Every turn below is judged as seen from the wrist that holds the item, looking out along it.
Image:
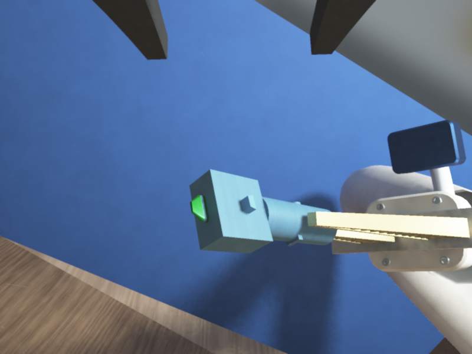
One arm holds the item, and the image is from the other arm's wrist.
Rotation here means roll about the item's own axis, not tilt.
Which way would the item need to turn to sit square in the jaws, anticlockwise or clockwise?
anticlockwise
